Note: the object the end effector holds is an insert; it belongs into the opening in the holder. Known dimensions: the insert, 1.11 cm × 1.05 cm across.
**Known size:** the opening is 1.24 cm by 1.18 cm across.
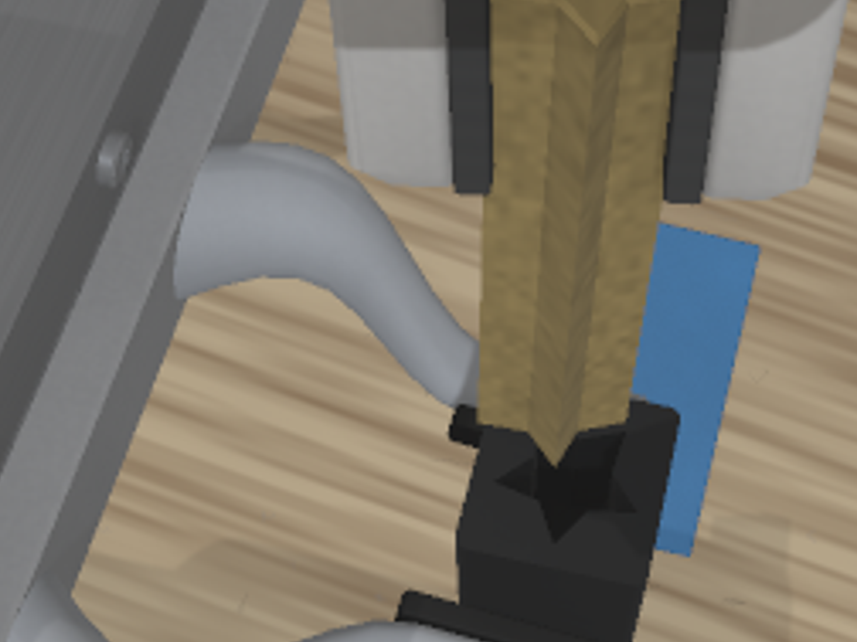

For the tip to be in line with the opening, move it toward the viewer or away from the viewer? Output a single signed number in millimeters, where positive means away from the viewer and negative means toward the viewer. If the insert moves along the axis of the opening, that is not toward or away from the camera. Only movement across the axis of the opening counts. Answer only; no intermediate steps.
+2
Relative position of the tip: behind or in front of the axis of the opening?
in front
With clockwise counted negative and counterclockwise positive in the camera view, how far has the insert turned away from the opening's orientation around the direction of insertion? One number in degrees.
+15°
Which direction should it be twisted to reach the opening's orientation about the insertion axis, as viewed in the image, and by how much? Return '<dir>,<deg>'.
clockwise,15
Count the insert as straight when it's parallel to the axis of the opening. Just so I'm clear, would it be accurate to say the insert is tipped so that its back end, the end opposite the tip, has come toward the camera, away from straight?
No
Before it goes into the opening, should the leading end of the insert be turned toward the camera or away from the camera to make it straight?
away
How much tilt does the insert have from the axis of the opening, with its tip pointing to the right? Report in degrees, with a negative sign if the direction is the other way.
0
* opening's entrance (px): (570, 475)
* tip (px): (550, 405)
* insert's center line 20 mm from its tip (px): (566, 226)
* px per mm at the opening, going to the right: 11.8
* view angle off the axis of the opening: 25°
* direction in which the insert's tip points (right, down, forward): [-0.05, 0.57, 0.82]
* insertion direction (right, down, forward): [-0.03, 0.47, 0.88]
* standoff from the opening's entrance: 15 mm
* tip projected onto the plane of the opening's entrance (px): (544, 490)
